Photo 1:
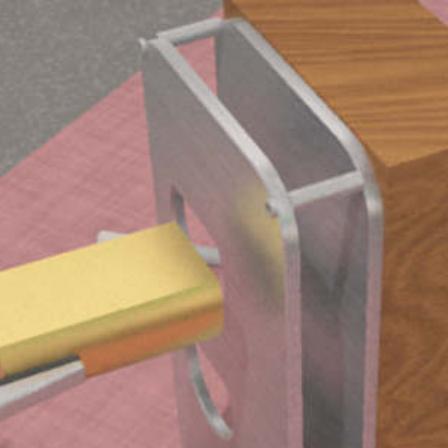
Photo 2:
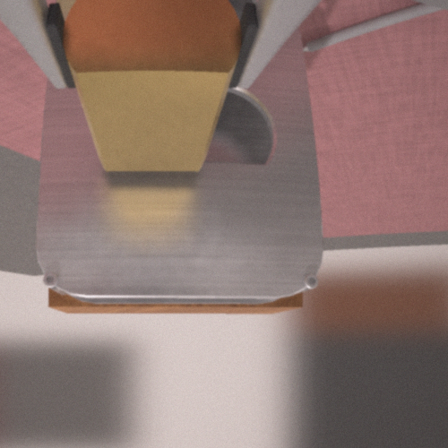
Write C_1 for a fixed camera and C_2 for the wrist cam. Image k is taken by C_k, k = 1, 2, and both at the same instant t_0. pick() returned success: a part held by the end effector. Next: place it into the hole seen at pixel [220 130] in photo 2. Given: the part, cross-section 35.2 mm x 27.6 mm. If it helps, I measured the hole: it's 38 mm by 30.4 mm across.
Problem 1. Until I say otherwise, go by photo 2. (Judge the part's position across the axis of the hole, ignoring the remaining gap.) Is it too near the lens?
Yes
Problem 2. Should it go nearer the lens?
No
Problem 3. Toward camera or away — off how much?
13.4 mm toward the camera.
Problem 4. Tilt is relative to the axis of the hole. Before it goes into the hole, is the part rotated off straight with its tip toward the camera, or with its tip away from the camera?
It's rotated with its tip away from the camera.
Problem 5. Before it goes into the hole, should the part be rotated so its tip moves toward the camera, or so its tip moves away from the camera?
It should be rotated so its tip moves toward the camera.
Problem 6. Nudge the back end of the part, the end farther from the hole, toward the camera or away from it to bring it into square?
Away from it
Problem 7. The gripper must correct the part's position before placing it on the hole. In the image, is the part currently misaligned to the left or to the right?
To the left
